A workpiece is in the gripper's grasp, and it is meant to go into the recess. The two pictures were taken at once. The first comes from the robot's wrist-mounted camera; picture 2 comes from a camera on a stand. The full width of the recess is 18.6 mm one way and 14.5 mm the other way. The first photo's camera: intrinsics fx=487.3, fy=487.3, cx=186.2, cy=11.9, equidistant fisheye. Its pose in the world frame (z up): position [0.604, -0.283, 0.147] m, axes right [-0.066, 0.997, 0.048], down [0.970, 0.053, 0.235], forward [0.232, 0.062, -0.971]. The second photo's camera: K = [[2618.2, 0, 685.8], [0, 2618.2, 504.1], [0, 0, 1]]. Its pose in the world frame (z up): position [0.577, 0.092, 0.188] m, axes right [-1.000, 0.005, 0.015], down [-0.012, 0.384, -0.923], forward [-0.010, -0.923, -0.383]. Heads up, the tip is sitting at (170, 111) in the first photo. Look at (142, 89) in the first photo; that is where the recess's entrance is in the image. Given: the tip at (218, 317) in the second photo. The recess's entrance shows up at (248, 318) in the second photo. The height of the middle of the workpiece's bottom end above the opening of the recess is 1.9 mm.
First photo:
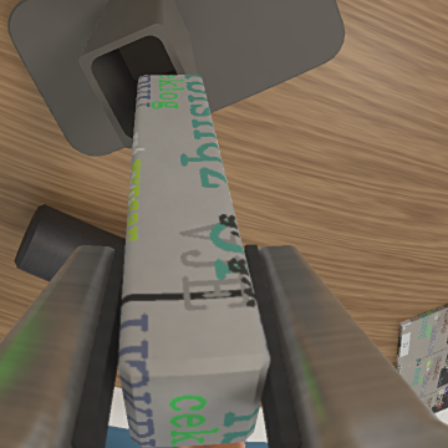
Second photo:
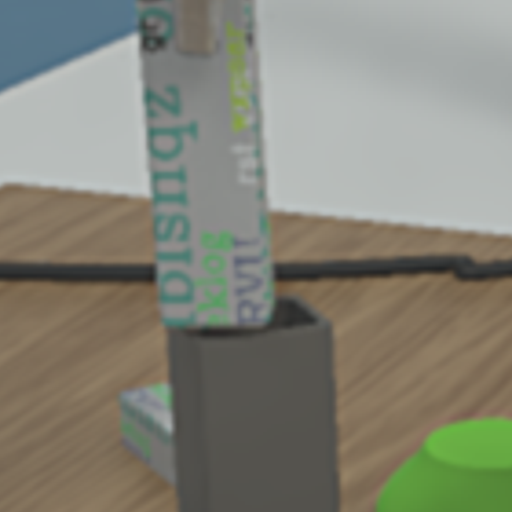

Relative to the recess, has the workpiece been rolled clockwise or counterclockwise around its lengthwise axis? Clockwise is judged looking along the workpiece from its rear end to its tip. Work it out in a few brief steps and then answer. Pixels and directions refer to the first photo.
Across its tip, its midline runs from (144, 112) to (196, 111)
Matched to the recess, that would run from (146, 121) to (194, 102)
So it's rolled about 24° clockwise
=> Clockwise
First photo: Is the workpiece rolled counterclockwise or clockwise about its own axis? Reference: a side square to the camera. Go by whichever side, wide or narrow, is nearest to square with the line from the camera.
Clockwise
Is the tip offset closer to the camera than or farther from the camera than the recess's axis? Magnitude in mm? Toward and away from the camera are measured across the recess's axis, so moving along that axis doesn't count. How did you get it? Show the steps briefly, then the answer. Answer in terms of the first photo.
The first photo: tip at (170, 111), recess at (142, 89)
The second photo: tip at (218, 317), recess at (248, 318)
Let g be the gap along the axis, d the offset away from the first photo's camera, and s the offset to the right in the first photo
s ≈ 5.4 mm
In the first photo it looks 3.7 mm out along the axis: 0.39 g + 0.92 d - 0.07 s = 3.7
In the second photo it looks 0.3 mm out along the axis: 0.95 g + 0.04 d - 0.31 s = 0.3
Solving: g = 1.9 mm, d = 3.6 mm
=> 3.6 mm farther
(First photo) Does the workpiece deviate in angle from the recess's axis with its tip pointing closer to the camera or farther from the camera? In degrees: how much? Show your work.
If it were straight, the workpiece would be seen about 25° from end-on
It's seen about 26° from end-on
Its rear end leans 26 - 25 = 1° farther from the camera, so its tip points closer to the camera
=> 1° closer
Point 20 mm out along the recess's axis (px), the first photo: (137, 140)
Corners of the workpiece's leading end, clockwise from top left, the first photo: (143, 78), (196, 77), (196, 143), (145, 144)
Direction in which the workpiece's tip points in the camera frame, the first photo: [-0.06, -0.25, 0.97]
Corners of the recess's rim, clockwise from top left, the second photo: (174, 312), (290, 296), (323, 323), (204, 340)
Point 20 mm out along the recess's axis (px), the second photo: (241, 189)
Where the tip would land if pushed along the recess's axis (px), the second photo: (219, 329)
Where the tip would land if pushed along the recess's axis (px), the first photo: (170, 107)
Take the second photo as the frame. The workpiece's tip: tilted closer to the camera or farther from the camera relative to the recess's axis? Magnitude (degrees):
1° farther
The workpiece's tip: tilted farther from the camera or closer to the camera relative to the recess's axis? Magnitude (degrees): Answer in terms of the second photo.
1° farther
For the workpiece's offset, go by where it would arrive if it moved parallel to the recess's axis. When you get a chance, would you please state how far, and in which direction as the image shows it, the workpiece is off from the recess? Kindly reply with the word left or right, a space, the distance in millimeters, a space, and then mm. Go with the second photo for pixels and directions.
left 4.4 mm
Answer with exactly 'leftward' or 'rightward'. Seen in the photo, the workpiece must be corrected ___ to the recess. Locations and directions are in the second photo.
rightward
